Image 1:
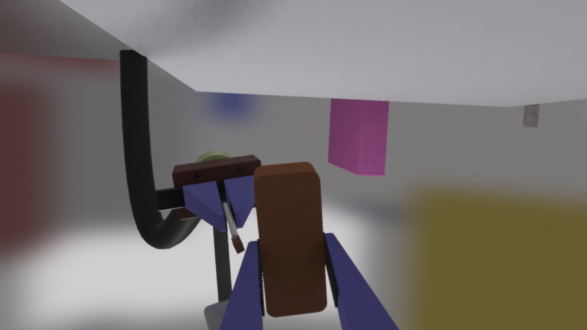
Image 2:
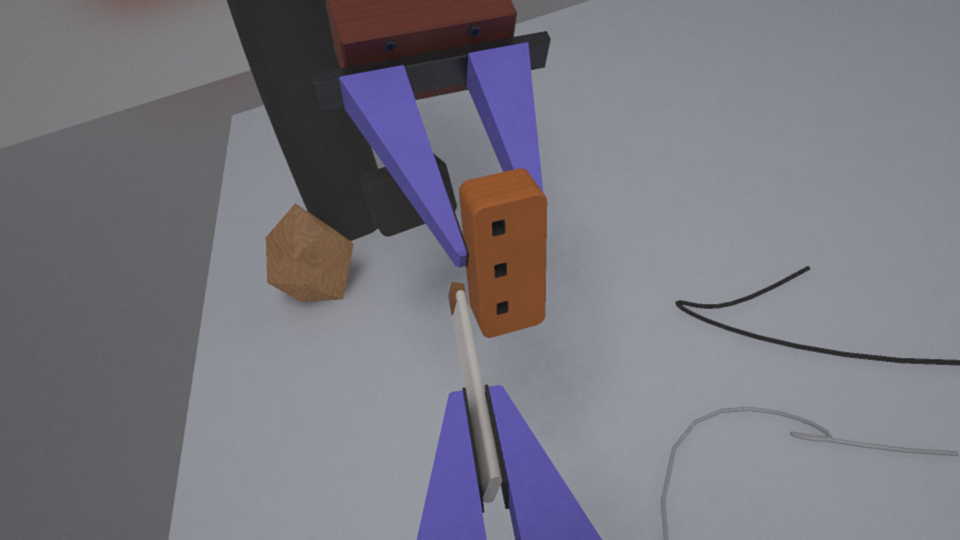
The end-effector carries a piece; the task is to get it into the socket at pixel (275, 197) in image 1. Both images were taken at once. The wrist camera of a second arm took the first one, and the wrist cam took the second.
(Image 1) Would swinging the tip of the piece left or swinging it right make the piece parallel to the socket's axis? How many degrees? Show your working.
Tip at (239, 247)
50 mm back along its center line: (229, 217)
If it were straight, that would be at (242, 209)
The difference has a component of 13.0 px left
At about 1.72 px/mm, that's 13.0 / 1.72 = 7.6 mm
Its tail end leans asin(7.6 / 50) = 9° that way, so its tip points right
Final answer: Left, 9°
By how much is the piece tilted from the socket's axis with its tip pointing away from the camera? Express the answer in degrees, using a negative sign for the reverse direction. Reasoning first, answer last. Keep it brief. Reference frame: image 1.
Tip at (239, 247)
50 mm back along its center line: (229, 217)
If it were straight, that would be at (242, 209)
The difference has a component of 7.7 px away from the camera
At about 1.6 px/mm, that's 7.7 / 1.6 = 4.8 mm
Its tail end leans asin(4.8 / 50) = 6° that way, so its tip points toward the camera
Final answer: -6
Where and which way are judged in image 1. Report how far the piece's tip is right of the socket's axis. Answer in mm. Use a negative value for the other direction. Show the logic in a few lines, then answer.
Tip at (239, 247), socket at (275, 197)
Gap along the axis ≈ 13.3 mm
Pushed straight in, it lands at (237, 261)
Its miss has a component of 38.1 px left
Scale that way ≈ 2.39 px/mm
Offset = 38.1 / 2.39 = 15.9 mm
Final answer: -15.9
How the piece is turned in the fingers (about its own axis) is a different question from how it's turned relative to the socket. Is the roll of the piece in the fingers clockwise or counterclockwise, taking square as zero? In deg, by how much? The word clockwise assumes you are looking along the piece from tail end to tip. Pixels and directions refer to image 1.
Clockwise, 17°
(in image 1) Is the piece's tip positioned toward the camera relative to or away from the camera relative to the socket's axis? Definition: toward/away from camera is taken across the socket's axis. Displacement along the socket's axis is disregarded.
Away
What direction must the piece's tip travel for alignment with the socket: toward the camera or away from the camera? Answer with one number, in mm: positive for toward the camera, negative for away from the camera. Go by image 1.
28.7
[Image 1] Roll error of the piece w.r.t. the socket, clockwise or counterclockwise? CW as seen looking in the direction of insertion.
Clockwise
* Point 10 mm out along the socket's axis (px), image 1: (274, 190)
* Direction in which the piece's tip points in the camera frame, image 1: [0.25, 0.14, -0.96]
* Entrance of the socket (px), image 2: (502, 307)
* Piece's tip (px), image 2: (455, 289)
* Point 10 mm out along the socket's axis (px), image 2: (512, 327)
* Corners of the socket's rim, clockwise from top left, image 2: (496, 303), (508, 300), (508, 312), (496, 315)
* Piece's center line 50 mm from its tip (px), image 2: (478, 416)
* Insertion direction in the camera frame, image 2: [-0.30, -0.62, 0.73]
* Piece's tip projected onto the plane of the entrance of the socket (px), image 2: (444, 262)
